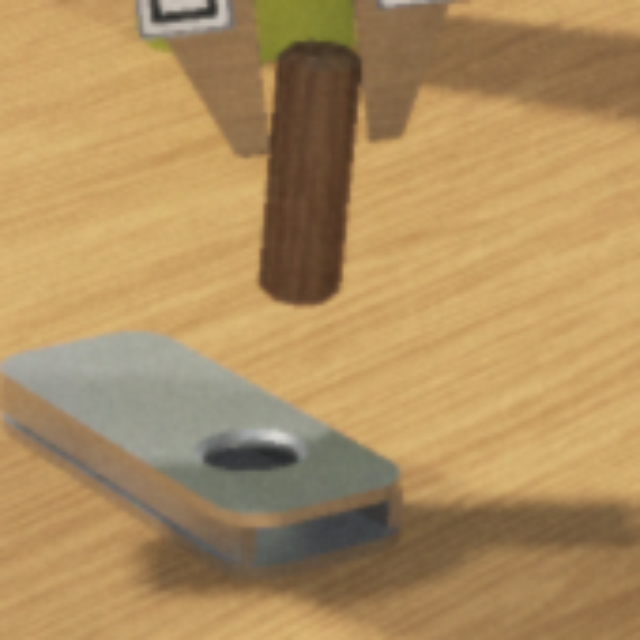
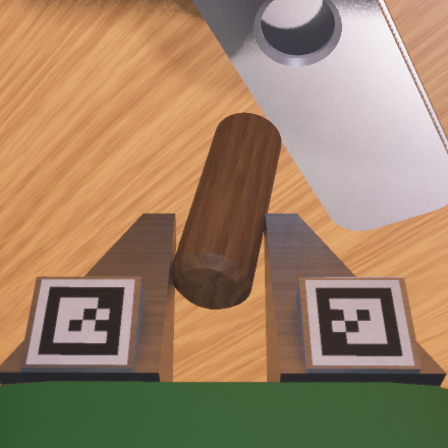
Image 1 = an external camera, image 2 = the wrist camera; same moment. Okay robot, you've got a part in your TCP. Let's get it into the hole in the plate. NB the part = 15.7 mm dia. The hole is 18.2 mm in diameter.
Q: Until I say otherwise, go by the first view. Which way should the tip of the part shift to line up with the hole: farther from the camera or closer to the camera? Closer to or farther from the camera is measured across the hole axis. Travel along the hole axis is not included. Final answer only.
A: Closer
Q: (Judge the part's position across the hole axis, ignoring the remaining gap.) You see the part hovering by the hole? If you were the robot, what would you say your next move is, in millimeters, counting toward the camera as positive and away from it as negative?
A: +14 mm
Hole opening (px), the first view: [250, 450]
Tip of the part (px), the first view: [298, 296]
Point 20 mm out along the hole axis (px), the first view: [249, 349]
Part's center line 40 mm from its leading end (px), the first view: [317, 88]
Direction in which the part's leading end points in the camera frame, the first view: [-0.06, 0.90, 0.44]
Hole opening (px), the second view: [297, 29]
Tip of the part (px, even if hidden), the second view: [249, 135]
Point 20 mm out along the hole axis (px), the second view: [295, 74]
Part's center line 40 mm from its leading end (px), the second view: [216, 260]
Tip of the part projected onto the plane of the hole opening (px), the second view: [256, 74]
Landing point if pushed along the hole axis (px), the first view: [299, 423]
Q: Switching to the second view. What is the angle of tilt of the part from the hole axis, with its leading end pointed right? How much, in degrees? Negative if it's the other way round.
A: 5.2
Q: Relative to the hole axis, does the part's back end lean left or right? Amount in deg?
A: Left, 5.2°
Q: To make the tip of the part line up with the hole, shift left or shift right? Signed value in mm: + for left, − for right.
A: -9
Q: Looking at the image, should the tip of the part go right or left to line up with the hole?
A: Right
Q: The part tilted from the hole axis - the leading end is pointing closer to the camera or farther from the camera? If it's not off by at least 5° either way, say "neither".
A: neither
